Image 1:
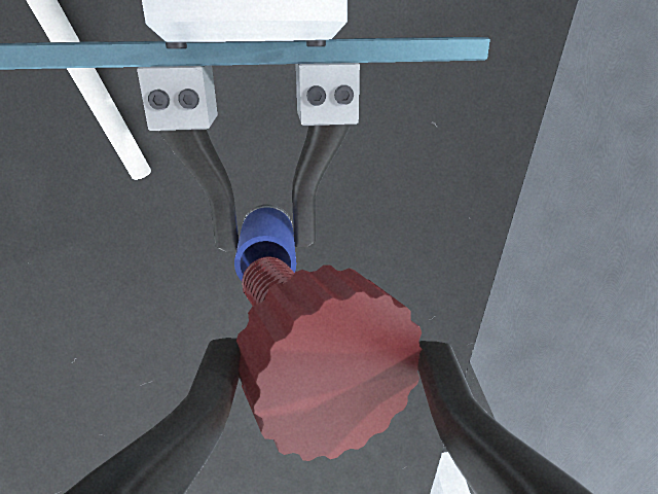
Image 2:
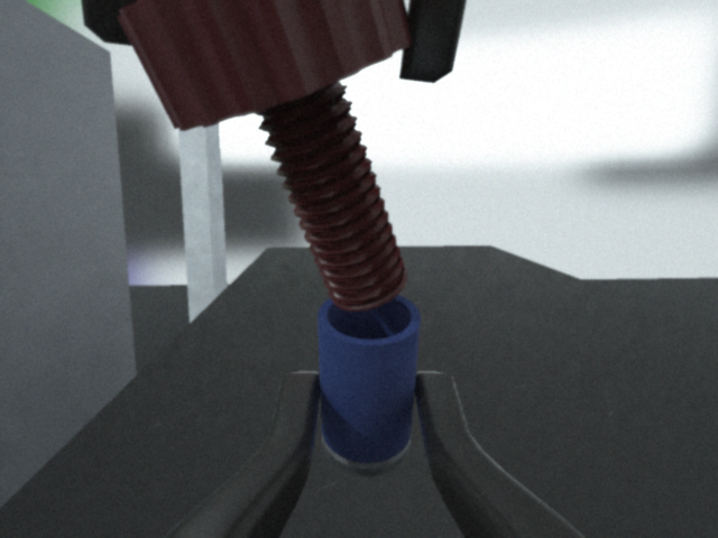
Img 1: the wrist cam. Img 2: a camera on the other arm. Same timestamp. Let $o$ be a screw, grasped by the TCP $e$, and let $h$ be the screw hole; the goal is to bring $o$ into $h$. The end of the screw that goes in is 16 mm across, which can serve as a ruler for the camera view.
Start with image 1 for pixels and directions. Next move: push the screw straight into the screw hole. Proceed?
No. Swing the screw's rear end 18 degrees left and 5 degrees away from the camera, pivoting on its tip. Shift the screw 3 mm towards the camera. Then push it straight in.

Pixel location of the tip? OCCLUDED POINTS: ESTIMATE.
[265, 279]

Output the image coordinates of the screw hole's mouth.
[265, 264]

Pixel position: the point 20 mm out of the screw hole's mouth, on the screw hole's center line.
[264, 295]

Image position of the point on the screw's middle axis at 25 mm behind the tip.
[293, 314]

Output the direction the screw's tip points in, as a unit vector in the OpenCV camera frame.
[-0.42, -0.28, 0.86]

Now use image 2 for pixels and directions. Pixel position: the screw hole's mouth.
[369, 314]

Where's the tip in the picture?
[369, 287]

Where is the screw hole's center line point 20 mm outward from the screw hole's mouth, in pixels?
[371, 216]

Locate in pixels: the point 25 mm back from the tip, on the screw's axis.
[325, 170]

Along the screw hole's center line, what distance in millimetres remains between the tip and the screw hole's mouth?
4 mm

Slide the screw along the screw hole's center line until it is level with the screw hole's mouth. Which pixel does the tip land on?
[369, 304]

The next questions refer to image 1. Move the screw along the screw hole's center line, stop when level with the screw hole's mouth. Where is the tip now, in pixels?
[266, 273]

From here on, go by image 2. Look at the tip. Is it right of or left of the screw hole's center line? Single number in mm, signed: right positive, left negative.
0
